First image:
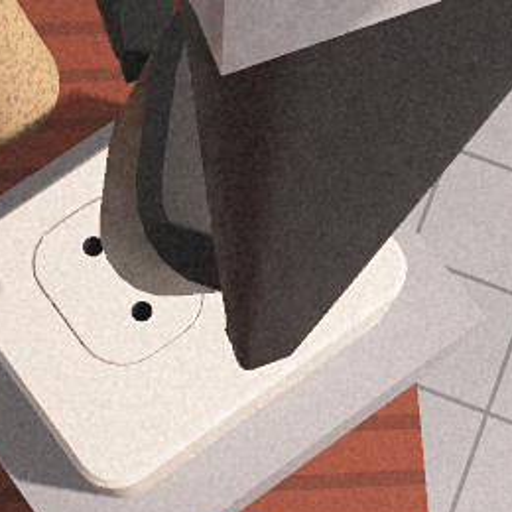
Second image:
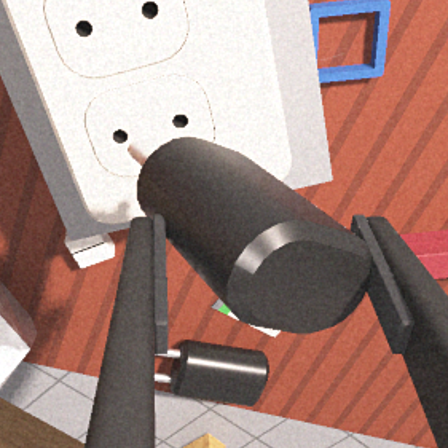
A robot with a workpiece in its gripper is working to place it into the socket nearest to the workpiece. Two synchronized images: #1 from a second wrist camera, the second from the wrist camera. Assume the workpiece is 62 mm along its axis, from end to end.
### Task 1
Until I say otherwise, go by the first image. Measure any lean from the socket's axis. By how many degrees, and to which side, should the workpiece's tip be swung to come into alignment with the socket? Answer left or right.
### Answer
9 degrees, right
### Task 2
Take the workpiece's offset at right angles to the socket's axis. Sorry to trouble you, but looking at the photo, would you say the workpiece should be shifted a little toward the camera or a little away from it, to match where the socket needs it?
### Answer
away
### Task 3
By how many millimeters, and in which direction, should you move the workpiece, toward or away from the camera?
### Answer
2 mm away from the camera
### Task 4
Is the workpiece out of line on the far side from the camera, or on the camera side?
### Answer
On the camera side, 2 mm.
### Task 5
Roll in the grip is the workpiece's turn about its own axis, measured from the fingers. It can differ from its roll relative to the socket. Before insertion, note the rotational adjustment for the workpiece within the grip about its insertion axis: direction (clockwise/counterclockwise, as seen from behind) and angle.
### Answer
Counterclockwise, 26°
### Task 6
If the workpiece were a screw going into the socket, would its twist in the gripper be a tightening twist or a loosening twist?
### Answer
It would be a tightening twist of 26 degrees.
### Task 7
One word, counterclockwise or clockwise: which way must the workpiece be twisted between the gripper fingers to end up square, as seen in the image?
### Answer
counterclockwise
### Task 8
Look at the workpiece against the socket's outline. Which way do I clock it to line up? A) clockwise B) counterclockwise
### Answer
B
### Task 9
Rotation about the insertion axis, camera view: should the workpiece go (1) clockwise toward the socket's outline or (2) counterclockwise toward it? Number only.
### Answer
2
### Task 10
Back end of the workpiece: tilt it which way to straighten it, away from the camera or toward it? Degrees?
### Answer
Away from the camera, 22°
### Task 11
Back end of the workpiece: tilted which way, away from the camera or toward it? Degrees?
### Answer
Toward the camera, 22°
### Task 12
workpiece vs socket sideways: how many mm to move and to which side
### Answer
10 mm, left
